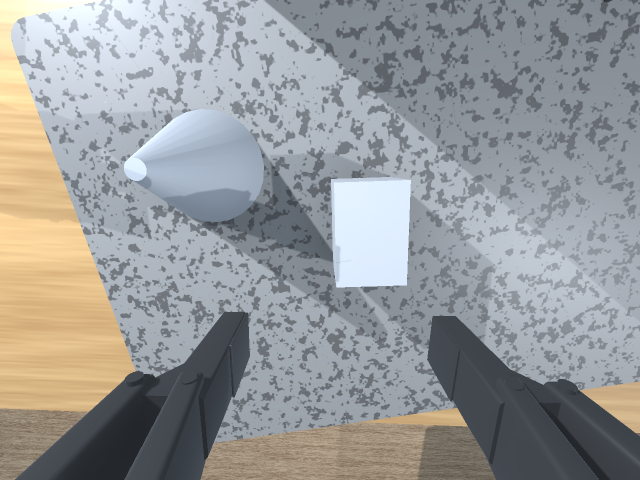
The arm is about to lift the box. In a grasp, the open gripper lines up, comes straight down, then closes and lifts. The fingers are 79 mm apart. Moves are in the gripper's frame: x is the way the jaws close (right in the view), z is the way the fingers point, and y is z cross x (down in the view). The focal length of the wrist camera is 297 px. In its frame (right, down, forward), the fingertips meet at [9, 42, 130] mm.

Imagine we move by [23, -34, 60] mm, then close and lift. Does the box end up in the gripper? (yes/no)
yes

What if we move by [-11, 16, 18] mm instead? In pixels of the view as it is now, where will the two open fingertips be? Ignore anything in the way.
[236, 343] and [391, 346]

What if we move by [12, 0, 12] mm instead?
[280, 321] and [446, 324]

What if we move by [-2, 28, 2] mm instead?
[248, 386] and [417, 389]

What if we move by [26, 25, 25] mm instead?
[309, 350] and [455, 353]

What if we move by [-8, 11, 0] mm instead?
[232, 357] and [409, 360]

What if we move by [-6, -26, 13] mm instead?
[241, 267] and [413, 270]

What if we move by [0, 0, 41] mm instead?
[265, 295] and [404, 298]
